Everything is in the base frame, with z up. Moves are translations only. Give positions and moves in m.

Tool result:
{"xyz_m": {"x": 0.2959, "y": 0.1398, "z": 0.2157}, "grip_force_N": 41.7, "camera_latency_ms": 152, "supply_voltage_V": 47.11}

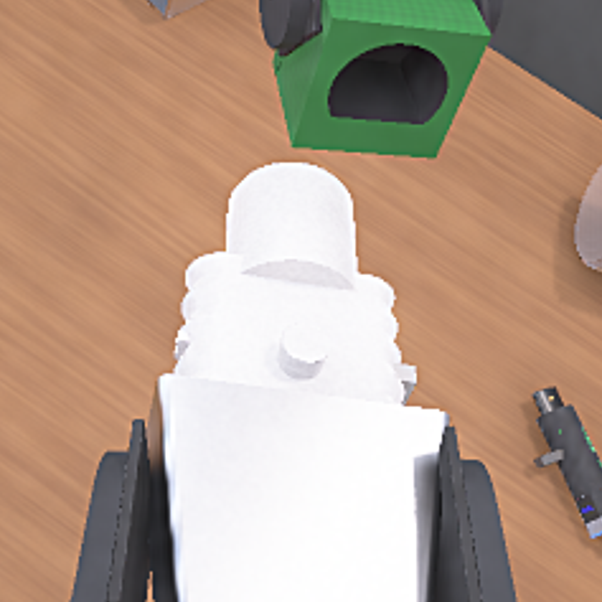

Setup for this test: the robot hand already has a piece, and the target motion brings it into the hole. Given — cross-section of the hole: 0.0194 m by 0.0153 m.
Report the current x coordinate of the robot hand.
0.2959

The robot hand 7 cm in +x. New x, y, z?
{"x": 0.3659, "y": 0.1398, "z": 0.2157}
